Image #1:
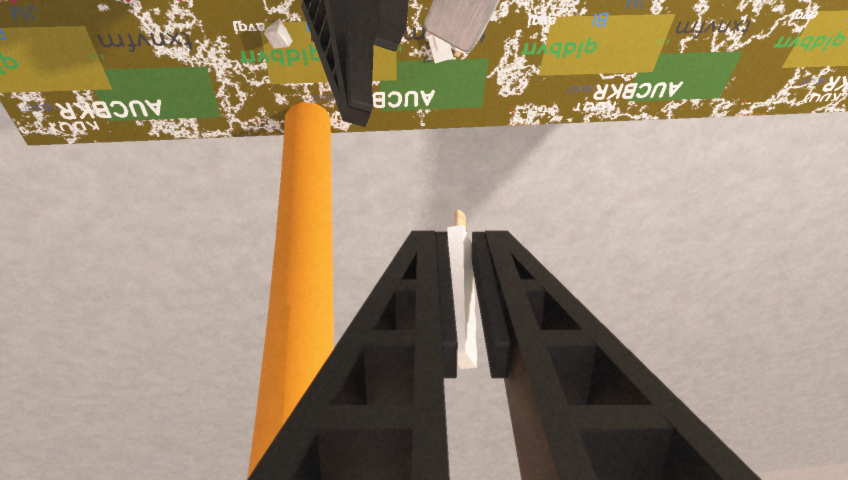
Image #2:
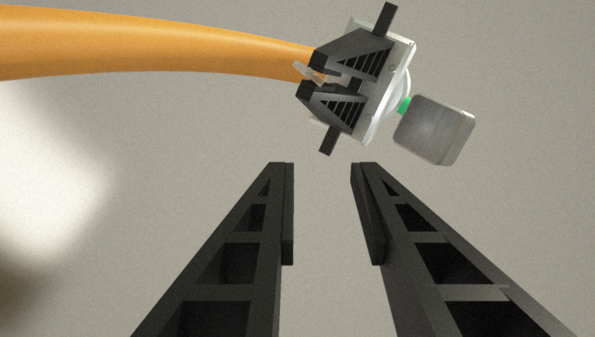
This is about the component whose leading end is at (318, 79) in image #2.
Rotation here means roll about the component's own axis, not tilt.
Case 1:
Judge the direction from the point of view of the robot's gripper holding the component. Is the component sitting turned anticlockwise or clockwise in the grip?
Anticlockwise
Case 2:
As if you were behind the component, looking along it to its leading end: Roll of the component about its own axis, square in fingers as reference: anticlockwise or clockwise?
Anticlockwise
